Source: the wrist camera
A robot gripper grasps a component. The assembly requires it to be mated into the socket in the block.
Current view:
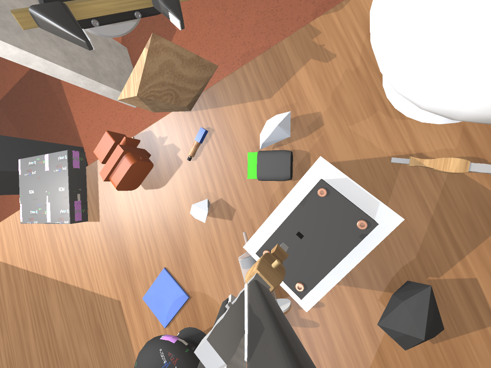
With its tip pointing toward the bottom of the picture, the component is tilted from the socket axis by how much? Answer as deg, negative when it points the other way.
-1
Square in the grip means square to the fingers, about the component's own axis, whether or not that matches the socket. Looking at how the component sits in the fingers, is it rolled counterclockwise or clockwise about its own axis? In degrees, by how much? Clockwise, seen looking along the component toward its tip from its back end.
Unclear from this view: somewhere between 3 deg clockwise and 36 deg counterclockwise. I'd look again from closer, or from another side.
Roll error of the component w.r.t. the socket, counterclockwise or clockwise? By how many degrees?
Unclear from this view: probably between 12 deg clockwise and 27 deg counterclockwise. I'd look again from closer, or from another side.
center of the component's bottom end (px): (284, 246)
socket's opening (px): (300, 235)
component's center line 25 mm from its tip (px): (272, 264)
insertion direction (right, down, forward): [0.38, 0.00, 0.93]
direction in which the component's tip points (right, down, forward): [0.34, -0.01, 0.94]
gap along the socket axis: 26 mm
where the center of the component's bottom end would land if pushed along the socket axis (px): (294, 234)
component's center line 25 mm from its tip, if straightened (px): (270, 263)
